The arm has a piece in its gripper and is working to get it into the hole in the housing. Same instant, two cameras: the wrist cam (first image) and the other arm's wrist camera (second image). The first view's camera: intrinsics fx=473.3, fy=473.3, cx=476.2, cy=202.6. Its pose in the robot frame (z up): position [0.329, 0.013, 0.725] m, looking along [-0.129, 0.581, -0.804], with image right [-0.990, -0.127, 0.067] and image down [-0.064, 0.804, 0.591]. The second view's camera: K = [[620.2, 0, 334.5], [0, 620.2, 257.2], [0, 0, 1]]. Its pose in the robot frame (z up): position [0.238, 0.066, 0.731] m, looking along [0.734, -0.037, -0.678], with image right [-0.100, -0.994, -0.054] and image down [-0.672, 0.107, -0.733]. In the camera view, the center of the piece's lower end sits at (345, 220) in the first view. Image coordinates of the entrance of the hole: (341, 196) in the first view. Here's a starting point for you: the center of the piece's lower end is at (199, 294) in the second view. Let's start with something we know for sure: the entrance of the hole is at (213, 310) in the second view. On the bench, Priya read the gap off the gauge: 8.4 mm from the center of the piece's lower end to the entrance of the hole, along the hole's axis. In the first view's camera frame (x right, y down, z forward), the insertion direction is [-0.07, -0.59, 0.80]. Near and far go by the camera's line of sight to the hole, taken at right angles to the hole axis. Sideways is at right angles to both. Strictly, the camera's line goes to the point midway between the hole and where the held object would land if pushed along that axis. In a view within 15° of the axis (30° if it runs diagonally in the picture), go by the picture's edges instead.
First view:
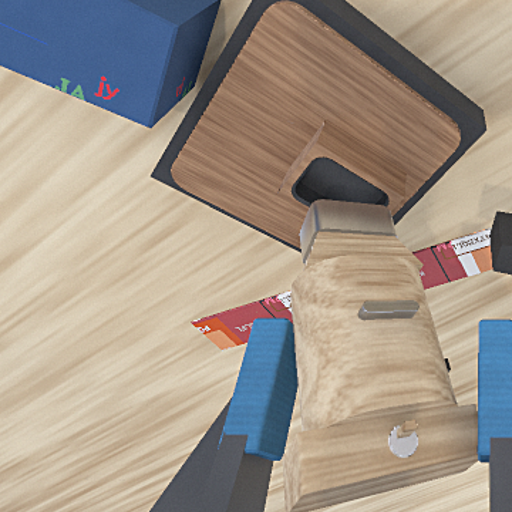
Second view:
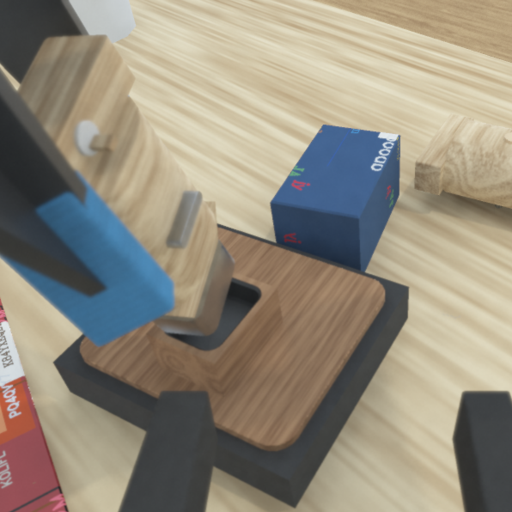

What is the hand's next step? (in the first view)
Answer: Swing the piece's rear end 18.5° left and 7.7° closer to the camera, pivoting on its leading end. Roll it 15.2° clockwise, as seen from its rear end. Move the piece 3 mm left and 1 mm closer to the camera. Then push it straight in.

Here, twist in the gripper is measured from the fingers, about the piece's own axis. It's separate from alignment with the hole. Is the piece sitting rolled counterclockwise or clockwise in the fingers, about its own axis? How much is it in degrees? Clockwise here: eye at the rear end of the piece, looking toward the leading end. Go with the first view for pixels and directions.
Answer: Clockwise, 29.4°

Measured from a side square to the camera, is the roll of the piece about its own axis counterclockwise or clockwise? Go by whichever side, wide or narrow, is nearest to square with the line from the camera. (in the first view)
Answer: Clockwise
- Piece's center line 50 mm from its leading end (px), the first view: (381, 405)
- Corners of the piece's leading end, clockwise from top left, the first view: (313, 198), (390, 206), (372, 239), (299, 235)
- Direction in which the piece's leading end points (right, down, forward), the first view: [-0.31, -0.73, 0.60]
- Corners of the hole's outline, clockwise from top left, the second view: (214, 273), (263, 291), (212, 351), (161, 329)
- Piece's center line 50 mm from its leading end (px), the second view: (84, 172)
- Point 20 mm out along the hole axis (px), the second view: (197, 252)
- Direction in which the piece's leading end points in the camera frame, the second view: [0.22, 0.48, 0.85]
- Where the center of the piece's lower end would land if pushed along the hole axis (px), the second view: (206, 317)
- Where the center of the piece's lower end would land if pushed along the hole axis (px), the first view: (350, 201)

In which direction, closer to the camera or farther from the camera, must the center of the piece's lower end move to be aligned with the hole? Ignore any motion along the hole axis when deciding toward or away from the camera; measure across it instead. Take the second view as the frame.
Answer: Farther

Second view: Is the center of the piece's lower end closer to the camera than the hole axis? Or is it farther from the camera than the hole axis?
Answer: Closer
